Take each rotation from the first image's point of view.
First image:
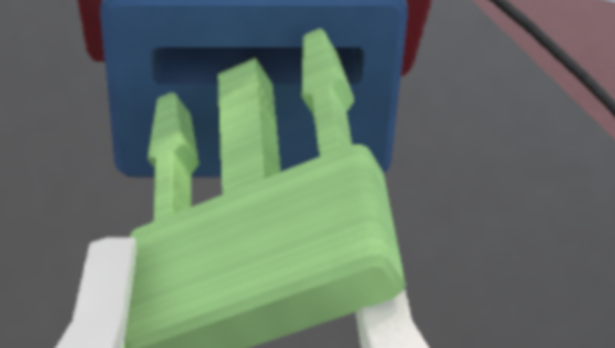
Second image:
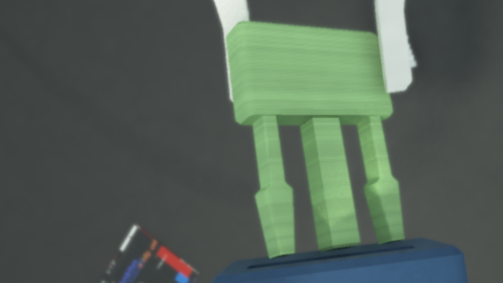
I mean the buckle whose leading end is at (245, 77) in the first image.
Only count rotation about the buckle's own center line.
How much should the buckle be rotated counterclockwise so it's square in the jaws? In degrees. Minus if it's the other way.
-27

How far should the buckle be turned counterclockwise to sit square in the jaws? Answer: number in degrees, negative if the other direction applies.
-27
